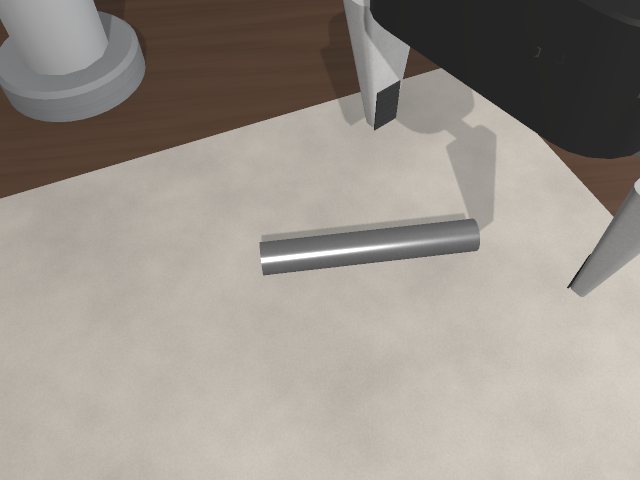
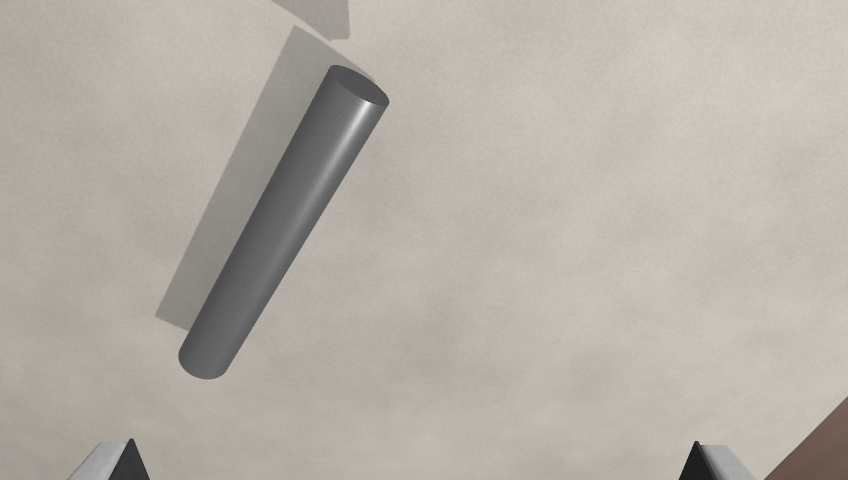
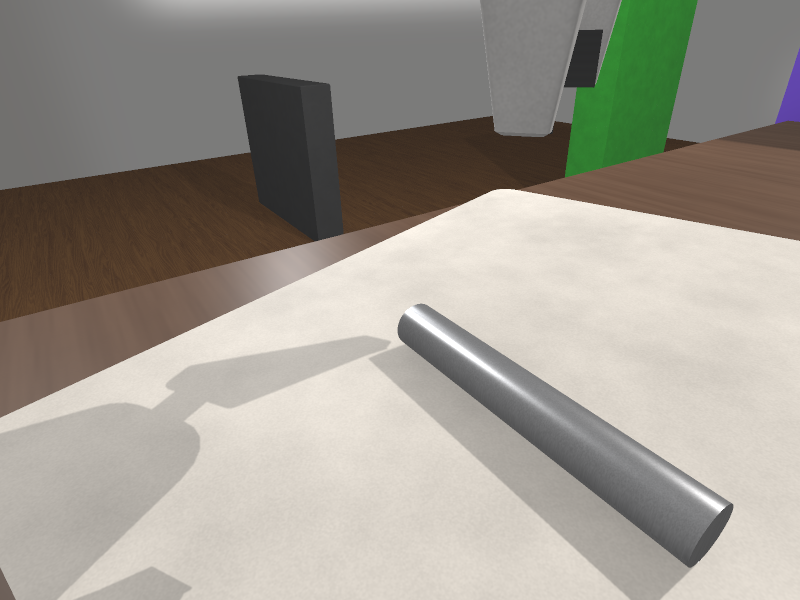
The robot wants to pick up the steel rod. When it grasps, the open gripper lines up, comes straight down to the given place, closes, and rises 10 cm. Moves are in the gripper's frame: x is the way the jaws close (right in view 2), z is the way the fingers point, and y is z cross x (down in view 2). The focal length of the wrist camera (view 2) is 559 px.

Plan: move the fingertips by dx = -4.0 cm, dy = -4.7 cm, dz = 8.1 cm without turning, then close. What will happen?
A finger catches its edge, and pushes it aside.

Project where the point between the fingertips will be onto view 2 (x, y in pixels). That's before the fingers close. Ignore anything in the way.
(256, 49)

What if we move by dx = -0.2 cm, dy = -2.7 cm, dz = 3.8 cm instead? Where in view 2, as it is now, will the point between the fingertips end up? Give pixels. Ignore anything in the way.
(406, 210)

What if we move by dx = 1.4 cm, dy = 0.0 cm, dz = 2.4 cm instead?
(486, 359)
